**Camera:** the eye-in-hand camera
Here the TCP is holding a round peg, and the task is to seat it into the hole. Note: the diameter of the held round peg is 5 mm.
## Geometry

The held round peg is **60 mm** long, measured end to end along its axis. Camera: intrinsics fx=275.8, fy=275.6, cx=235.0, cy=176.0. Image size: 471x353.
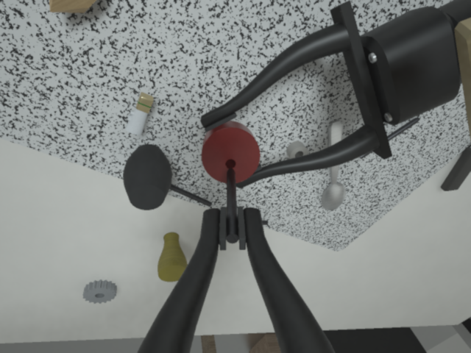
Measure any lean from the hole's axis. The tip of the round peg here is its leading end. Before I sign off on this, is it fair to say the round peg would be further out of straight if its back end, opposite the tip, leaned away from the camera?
Yes
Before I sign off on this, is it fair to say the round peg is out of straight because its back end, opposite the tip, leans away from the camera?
Yes
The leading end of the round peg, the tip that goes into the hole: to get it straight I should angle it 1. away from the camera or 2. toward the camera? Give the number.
1
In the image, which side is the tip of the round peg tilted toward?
Right
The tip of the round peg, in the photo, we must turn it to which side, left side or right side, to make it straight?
left
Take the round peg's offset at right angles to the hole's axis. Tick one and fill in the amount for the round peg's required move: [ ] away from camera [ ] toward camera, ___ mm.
Toward camera, 1.5 mm
